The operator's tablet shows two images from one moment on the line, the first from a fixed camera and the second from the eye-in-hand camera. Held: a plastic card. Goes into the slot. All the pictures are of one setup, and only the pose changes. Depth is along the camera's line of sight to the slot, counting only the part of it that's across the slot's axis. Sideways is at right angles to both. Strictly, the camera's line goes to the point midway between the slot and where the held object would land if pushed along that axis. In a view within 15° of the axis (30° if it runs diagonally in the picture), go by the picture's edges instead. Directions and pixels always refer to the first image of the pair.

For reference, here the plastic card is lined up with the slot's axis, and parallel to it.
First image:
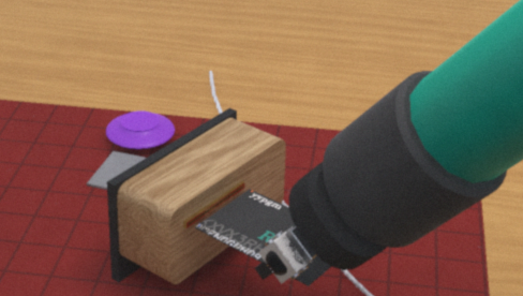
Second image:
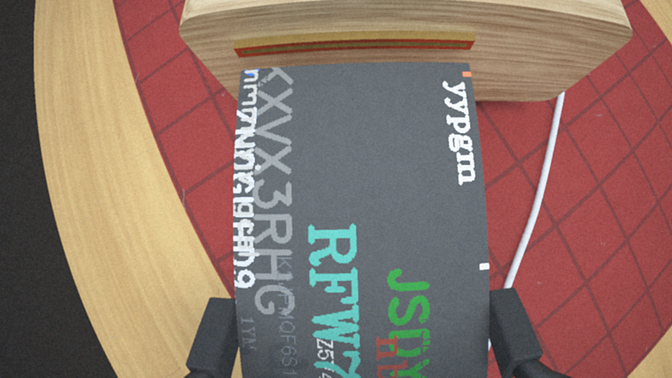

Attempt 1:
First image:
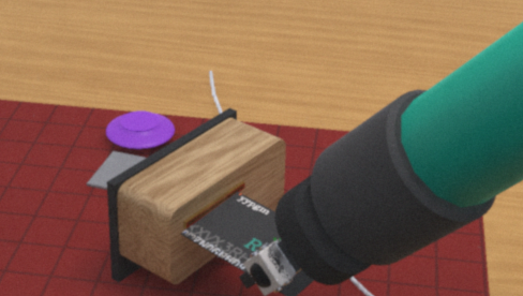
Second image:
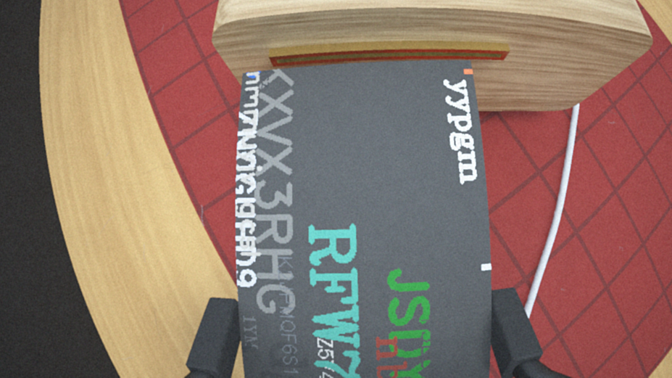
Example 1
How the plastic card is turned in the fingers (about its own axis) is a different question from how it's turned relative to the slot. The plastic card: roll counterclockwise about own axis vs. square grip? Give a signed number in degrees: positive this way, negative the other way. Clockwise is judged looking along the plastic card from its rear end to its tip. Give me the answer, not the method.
+3
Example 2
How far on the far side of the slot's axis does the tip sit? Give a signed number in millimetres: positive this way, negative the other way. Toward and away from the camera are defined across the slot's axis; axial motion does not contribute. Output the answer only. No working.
-6.8
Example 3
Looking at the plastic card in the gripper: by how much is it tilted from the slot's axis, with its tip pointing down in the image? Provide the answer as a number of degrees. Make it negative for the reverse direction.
-3
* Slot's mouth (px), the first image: (216, 204)
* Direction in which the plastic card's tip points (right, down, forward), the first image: [-0.76, -0.35, 0.54]
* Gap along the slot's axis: 2.2 mm

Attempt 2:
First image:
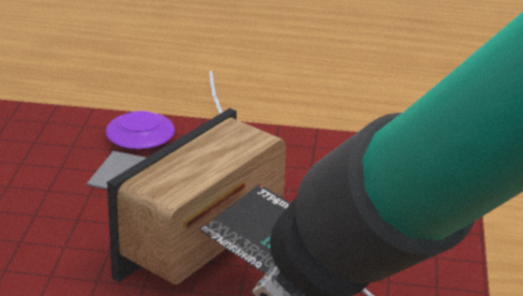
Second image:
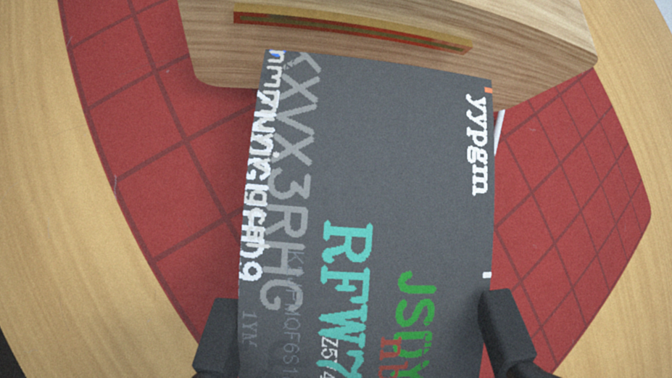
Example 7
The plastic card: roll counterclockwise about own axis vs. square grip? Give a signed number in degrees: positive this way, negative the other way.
-9
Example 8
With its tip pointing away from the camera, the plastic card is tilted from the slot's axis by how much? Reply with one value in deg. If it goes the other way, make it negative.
+2
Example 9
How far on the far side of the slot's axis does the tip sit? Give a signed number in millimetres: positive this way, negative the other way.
+4.9
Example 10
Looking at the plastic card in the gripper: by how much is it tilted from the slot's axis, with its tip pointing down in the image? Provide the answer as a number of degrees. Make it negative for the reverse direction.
-5
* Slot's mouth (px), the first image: (216, 204)
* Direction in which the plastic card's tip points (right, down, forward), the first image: [-0.72, -0.37, 0.59]
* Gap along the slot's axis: 6.6 mm

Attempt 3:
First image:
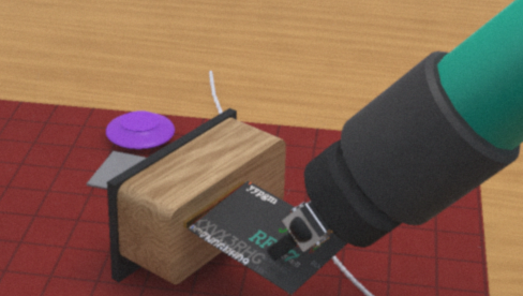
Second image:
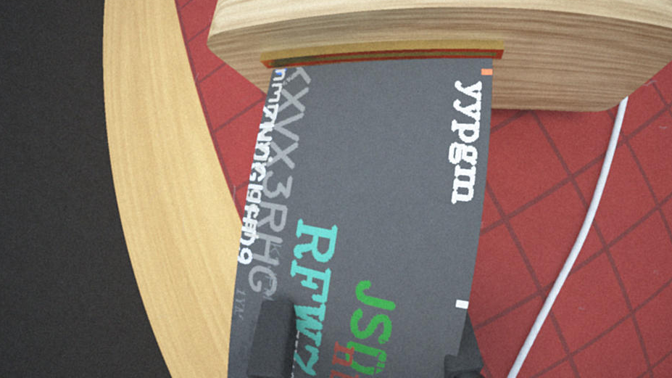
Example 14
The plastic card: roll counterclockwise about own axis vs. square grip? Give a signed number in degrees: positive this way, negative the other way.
+25
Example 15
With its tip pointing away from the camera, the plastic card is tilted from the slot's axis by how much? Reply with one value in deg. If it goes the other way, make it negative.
+4
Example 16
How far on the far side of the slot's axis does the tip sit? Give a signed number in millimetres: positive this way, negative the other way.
-2.4
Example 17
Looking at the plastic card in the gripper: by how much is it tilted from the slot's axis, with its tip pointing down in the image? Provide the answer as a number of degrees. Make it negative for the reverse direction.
-4
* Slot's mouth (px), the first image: (216, 204)
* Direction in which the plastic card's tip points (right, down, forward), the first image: [-0.71, -0.34, 0.62]
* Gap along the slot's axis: 2.7 mm

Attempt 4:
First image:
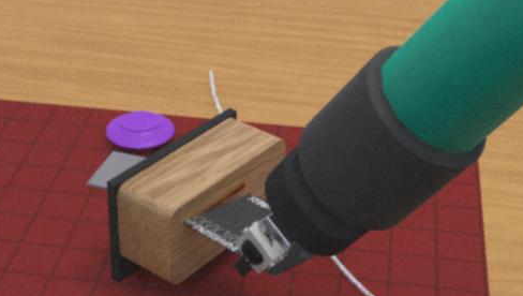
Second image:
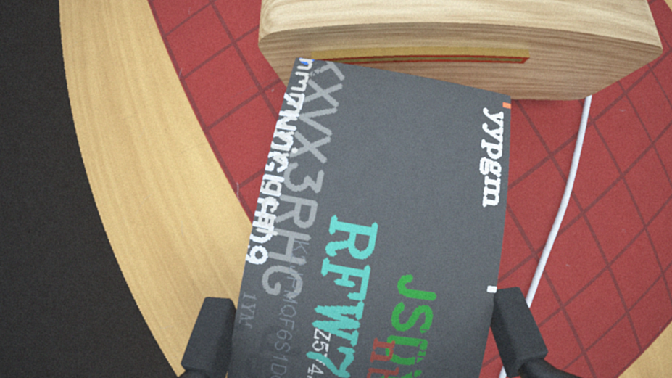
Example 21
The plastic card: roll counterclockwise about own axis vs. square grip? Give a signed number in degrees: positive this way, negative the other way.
-1
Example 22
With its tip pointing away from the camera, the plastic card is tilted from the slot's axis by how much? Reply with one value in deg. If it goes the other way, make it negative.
+14
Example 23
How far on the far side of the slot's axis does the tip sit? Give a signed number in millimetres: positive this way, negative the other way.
-6.9
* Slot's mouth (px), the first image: (216, 204)
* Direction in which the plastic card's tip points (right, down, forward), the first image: [-0.63, -0.23, 0.74]
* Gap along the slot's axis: 5.8 mm
